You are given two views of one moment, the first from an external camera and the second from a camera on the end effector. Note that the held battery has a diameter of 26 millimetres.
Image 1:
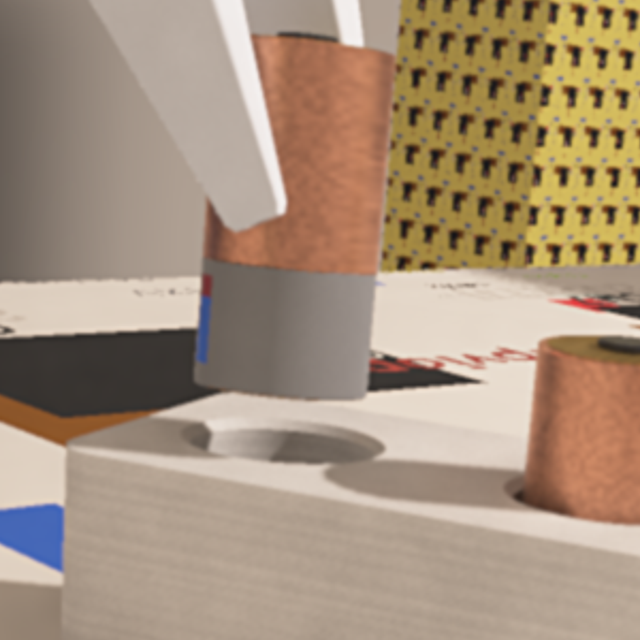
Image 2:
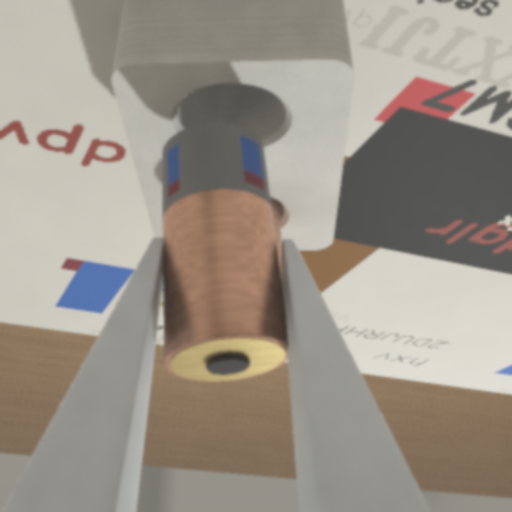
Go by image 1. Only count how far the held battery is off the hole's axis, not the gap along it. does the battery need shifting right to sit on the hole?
yes
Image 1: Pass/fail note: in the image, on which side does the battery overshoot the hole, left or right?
Left
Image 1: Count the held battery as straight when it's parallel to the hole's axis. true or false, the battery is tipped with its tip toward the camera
true
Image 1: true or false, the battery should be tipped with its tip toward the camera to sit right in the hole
false
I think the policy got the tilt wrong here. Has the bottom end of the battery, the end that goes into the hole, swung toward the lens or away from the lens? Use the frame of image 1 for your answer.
toward
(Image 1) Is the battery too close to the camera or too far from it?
Too close
